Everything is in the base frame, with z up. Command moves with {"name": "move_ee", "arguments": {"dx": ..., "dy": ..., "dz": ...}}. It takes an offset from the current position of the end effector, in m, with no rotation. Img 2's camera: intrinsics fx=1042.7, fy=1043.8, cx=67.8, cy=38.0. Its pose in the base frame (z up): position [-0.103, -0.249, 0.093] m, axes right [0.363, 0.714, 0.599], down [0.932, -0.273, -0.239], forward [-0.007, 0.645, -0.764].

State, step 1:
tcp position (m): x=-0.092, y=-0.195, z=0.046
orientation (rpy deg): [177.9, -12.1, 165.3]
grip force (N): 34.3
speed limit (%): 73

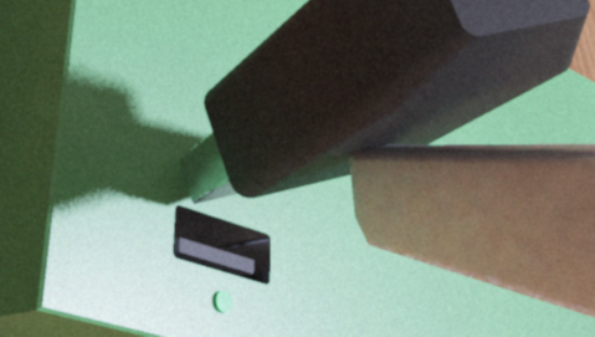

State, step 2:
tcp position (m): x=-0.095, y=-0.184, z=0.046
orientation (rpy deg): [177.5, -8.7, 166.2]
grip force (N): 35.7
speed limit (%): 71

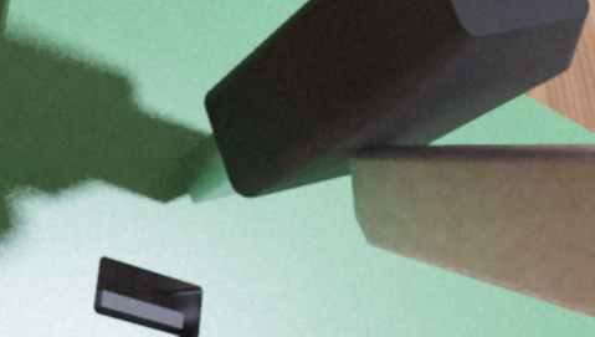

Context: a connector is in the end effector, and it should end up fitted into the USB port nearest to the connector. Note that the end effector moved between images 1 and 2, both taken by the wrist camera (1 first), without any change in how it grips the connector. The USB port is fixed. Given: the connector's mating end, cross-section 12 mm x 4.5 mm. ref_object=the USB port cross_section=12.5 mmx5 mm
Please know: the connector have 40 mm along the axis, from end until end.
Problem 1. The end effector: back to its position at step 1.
{"name": "move_ee", "arguments": {"dx": 0.003, "dy": -0.011, "dz": 0.000}}
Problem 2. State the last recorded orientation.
[177.5, -8.7, 166.2]
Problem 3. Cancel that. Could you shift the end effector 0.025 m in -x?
{"name": "move_ee", "arguments": {"dx": -0.025, "dy": 0.000, "dz": 0.000}}
